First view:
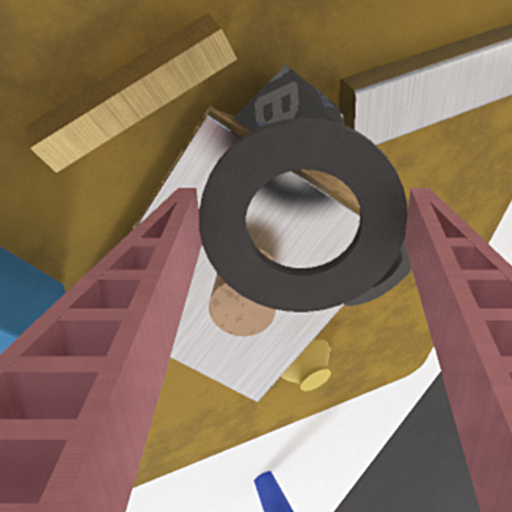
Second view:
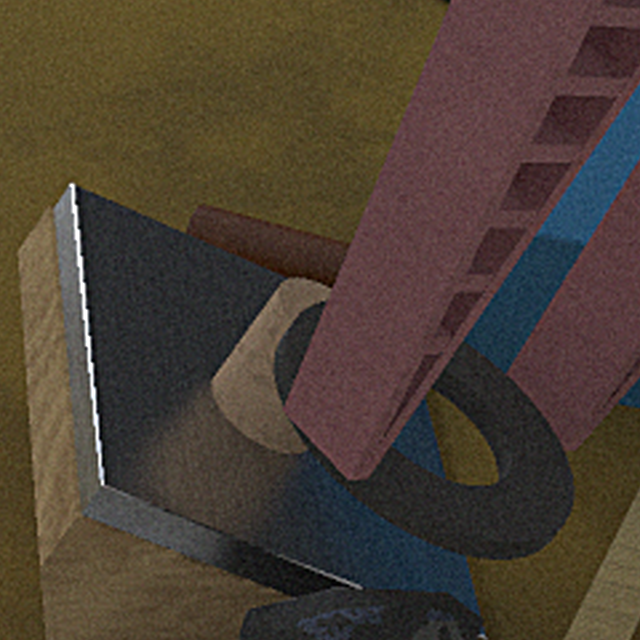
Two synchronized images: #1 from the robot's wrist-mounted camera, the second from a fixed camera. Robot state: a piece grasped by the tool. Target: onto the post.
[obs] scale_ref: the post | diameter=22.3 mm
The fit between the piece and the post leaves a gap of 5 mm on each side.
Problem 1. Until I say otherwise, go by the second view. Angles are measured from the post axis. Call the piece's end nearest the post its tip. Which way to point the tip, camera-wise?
Toward the camera.
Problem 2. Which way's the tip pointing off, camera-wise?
Away from the camera.
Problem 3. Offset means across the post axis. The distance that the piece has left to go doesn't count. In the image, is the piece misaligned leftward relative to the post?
No
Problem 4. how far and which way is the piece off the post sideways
25.1 mm right
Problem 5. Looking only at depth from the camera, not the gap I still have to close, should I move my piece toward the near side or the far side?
Toward the far side.
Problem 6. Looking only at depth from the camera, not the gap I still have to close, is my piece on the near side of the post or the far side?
It's on the near side.
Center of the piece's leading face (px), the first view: (303, 218)
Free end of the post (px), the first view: (242, 309)
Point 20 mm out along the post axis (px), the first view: (235, 347)
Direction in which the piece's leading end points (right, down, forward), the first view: [-0.06, -0.44, 0.90]
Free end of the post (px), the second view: (329, 319)
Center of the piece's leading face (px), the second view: (418, 435)
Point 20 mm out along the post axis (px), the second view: (387, 239)
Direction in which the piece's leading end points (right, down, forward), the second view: [-0.52, 0.76, 0.39]
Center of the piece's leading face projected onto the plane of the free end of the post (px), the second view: (387, 476)
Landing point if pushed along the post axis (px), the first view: (303, 204)
